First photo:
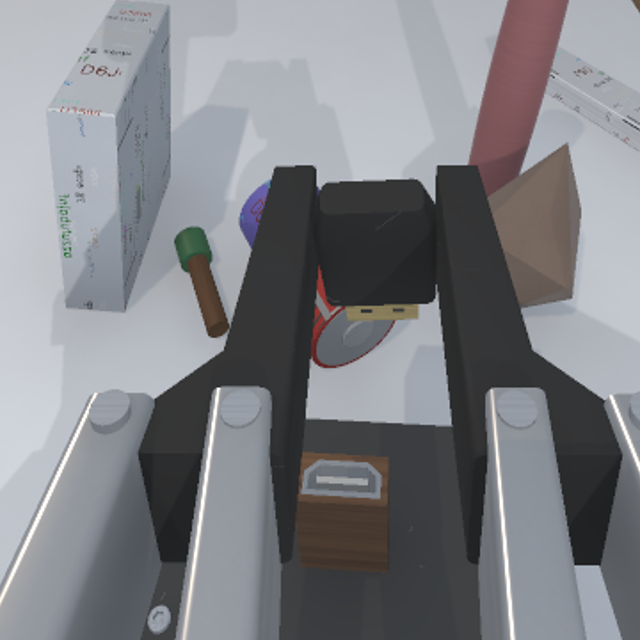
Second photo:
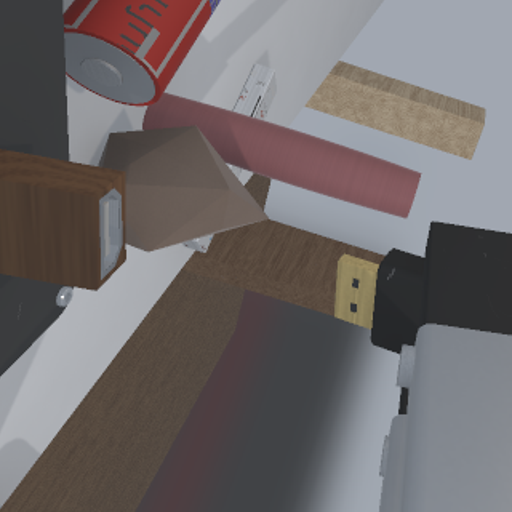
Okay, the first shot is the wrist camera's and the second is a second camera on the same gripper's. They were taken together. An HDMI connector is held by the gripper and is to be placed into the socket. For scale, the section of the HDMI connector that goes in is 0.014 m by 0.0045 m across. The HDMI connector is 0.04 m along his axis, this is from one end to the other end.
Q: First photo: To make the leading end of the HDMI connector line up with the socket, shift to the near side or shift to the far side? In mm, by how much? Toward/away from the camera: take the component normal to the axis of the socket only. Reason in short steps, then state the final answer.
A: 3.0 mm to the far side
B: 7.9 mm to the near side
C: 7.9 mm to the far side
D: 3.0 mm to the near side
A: The first photo: leading end at (383, 309), socket at (342, 478)
The second photo: leading end at (340, 282), socket at (111, 230)
Let g be the gap along the axis, d the offset away from the first photo's camera, and s the offset to the right in the first photo
s ≈ 9.8 mm
In the first photo it looks 27.5 mm out along the axis: 0.5 g + 0.87 d - 0.05 s = 27.5
In the second photo it looks 43.6 mm out along the axis: 0.91 g + 0.31 d + 0.28 s = 43.6
Solving: g = 42.2 mm, d = 7.9 mm
Answer: B

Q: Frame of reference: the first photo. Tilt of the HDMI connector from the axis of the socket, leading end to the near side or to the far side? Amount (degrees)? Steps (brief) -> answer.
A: Leading end at (383, 309)
30 mm back along its center line: (374, 228)
If it were straight, that would be at (381, 193)
The difference has a component of 30.0 px to the near side
At about 4.04 px/mm, that's 30.0 / 4.04 = 7.4 mm
Its tail end leans asin(7.4 / 30) = 14° that way, so its leading end points to the far side
Answer: far side, 14 degrees

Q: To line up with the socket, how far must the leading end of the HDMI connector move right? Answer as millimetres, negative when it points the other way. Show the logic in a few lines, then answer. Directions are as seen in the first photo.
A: Leading end at (383, 309), socket at (342, 478)
Gap along the axis ≈ 42.3 mm
Pushed straight in, it lands at (385, 439)
Its miss has a component of 44.6 px right
Scale that way ≈ 4.53 px/mm
Offset = 44.6 / 4.53 = 9.8 mm
Answer: -9.8

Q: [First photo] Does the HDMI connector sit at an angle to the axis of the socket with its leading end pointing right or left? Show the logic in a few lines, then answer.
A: Leading end at (383, 309)
30 mm back along its center line: (374, 228)
If it were straight, that would be at (381, 193)
The difference has a component of 8.8 px left
At about 5.68 px/mm, that's 8.8 / 5.68 = 1.5 mm
Its tail end leans asin(1.5 / 30) = 3° that way, so its leading end points right
Answer: right
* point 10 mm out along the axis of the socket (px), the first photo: (340, 450)
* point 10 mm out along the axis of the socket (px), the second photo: (164, 240)
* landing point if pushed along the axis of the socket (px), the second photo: (135, 245)
